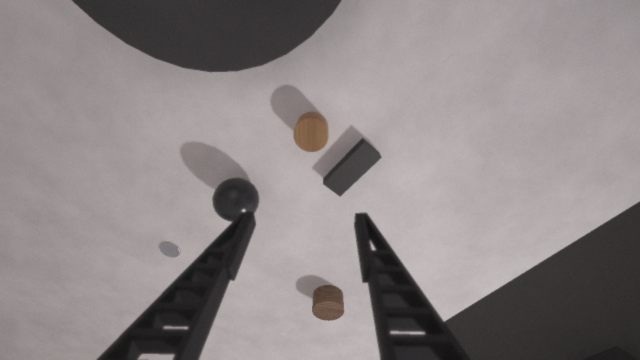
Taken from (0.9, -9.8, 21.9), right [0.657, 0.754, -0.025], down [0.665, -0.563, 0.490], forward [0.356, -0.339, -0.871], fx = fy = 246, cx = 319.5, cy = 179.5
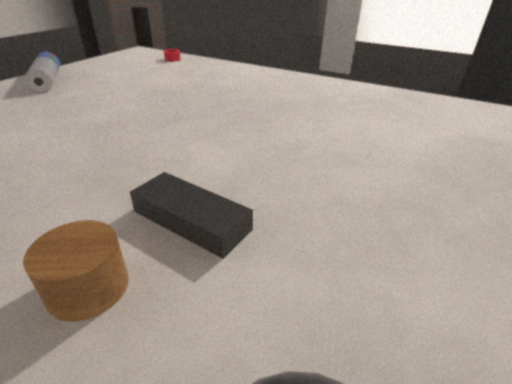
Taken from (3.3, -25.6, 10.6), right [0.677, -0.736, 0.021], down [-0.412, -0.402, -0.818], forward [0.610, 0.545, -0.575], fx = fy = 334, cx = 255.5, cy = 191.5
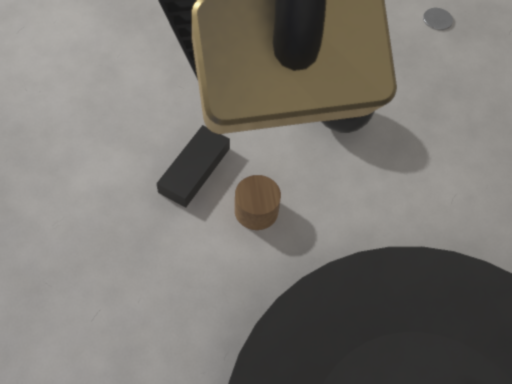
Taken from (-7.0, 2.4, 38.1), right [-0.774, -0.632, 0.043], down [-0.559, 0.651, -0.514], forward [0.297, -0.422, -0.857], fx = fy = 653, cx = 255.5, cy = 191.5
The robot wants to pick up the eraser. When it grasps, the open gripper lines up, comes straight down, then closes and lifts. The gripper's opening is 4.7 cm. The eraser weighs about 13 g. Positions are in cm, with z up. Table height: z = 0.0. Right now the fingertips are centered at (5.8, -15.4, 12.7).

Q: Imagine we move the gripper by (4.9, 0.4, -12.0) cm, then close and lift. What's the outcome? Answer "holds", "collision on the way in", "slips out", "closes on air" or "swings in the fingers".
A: holds
